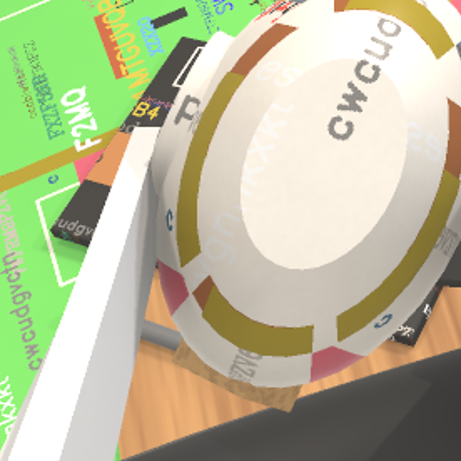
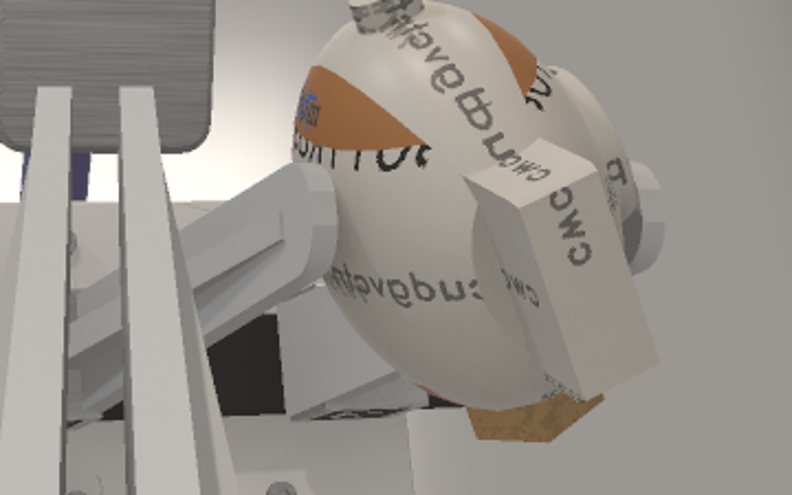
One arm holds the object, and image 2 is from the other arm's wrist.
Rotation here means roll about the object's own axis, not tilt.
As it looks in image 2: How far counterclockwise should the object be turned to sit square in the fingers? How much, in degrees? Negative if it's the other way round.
-25
